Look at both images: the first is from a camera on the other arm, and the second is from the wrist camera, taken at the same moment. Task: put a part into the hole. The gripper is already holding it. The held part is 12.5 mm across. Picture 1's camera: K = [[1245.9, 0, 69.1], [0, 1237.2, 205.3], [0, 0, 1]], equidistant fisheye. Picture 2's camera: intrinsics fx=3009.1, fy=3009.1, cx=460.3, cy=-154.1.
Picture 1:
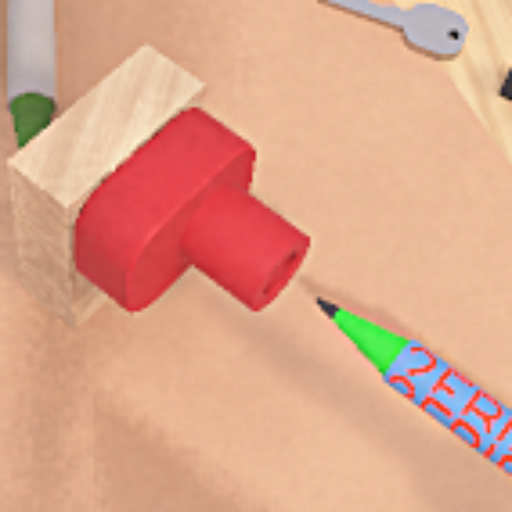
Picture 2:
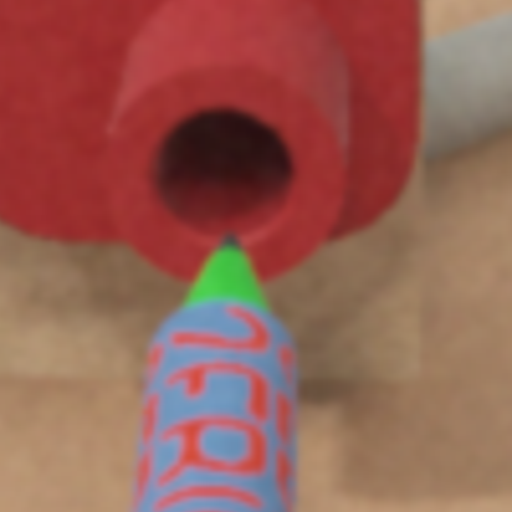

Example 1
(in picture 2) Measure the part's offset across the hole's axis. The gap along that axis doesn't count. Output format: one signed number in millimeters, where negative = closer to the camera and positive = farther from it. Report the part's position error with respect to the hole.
1.4
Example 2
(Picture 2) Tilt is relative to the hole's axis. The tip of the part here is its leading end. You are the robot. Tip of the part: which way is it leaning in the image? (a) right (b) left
b
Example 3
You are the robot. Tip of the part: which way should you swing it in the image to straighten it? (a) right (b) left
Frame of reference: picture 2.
a
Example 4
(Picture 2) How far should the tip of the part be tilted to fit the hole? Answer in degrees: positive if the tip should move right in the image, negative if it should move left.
+2°
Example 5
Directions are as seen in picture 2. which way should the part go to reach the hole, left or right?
left
